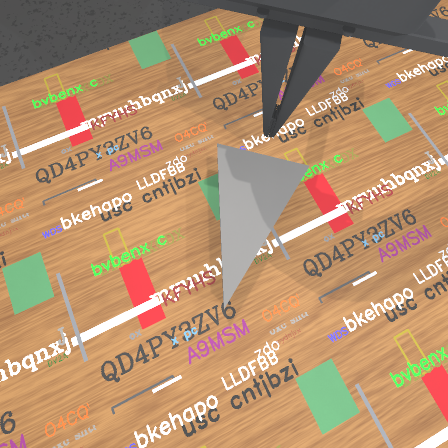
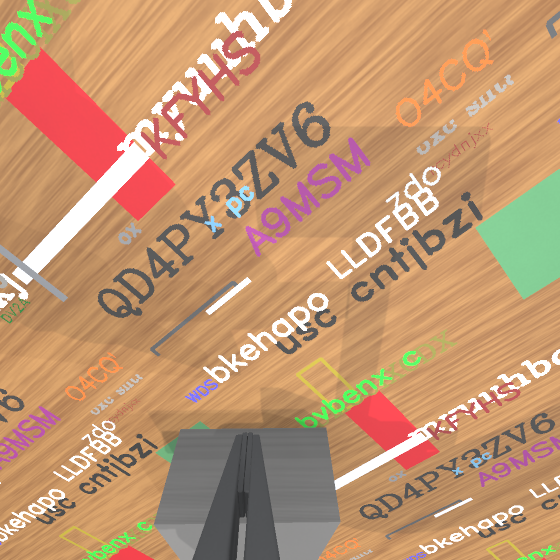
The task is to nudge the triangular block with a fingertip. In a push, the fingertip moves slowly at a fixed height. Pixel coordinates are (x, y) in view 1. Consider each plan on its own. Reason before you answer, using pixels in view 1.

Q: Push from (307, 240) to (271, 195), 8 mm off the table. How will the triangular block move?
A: Center of mass: (248, 210)
Looking along the push, its line passes 26 mm right of the center of mass.
Pushing on the right turns it counterclockwise.
Answer: It slides, and turns counterclockwise by about 25° (seen from above).

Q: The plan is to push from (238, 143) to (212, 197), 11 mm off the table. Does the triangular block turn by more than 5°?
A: Center of mass: (248, 210)
Looking along the push, its line passes 29 mm right of the center of mass.
Pushing on the right turns it counterclockwise.
Answer: Yes

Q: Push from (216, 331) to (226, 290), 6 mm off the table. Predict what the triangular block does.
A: Center of mass: (248, 210)
The line of the push goes through the center of mass.
That leaves almost no lever to turn it.
Answer: It slides along with almost no turn.
